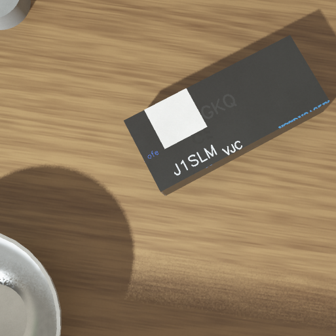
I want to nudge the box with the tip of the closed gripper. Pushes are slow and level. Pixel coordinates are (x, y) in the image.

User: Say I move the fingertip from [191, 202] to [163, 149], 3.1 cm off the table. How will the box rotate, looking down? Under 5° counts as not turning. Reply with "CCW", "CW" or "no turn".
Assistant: CW
